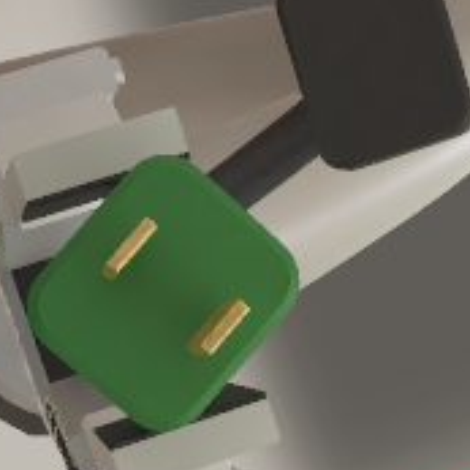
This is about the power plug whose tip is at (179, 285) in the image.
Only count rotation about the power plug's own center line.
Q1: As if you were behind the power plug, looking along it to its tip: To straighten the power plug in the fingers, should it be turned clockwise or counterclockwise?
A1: counterclockwise
